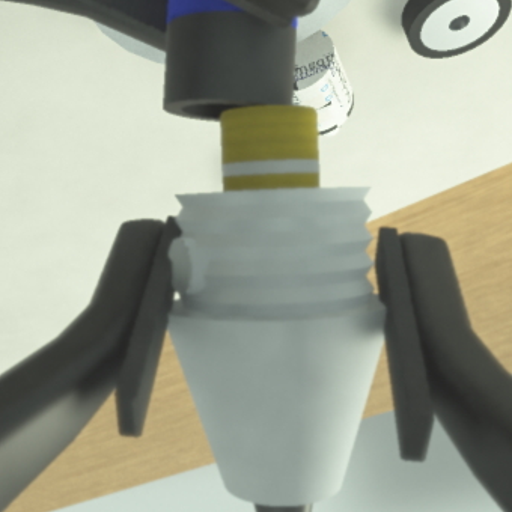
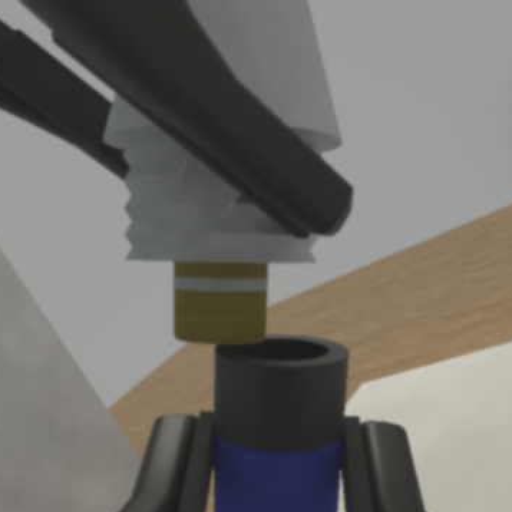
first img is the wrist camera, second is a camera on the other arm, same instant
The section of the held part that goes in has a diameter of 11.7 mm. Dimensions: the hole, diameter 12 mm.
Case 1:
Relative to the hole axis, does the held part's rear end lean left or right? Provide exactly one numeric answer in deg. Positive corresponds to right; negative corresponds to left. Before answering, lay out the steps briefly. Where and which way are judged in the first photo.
Tip at (268, 111)
30 mm back along its center line: (277, 359)
If it were straight, that would be at (254, 361)
The difference has a component of 23.2 px right
At about 8.33 px/mm, that's 23.2 / 8.33 = 2.8 mm
Its rear end leans asin(2.8 / 30) = 5° that way, so its tip points left
Answer: +5
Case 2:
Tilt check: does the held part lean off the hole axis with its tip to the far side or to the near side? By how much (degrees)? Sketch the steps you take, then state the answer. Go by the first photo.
Tip at (268, 111)
30 mm back along its center line: (277, 359)
If it were straight, that would be at (254, 361)
The difference has a component of 2.2 px to the far side
At about 1.38 px/mm, that's 2.2 / 1.38 = 1.6 mm
Its rear end leans asin(1.6 / 30) = 3° that way, so its tip points to the near side
Answer: near side, 3°
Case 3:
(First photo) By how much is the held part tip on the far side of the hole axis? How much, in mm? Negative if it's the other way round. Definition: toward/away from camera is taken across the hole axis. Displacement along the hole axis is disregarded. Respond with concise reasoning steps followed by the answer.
The first photo: tip at (268, 111), hole at (227, 112)
The second photo: tip at (219, 338), hole at (281, 348)
Let g be the gap along the axis, d the offset away from the first photo's camera, and s the offset to the right in the first photo
s ≈ 5.1 mm
In the first photo it looks -0.3 mm out along the axis: 0.99 g + 0.17 d = -0.3
In the second photo it looks -7.8 mm across the axis (right is positive): 0.87 d - 0.5 s = -7.8
Solving: g = 0.7 mm, d = -6.0 mm
Answer: -6.0
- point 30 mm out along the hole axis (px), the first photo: (214, 345)
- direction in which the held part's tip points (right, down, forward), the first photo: [-0.04, -1.00, -0.03]
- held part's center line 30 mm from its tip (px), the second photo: (223, 80)
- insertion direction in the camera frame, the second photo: [-0.01, 0.94, 0.35]
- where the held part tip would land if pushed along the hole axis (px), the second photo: (219, 344)
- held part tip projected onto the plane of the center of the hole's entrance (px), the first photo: (268, 105)
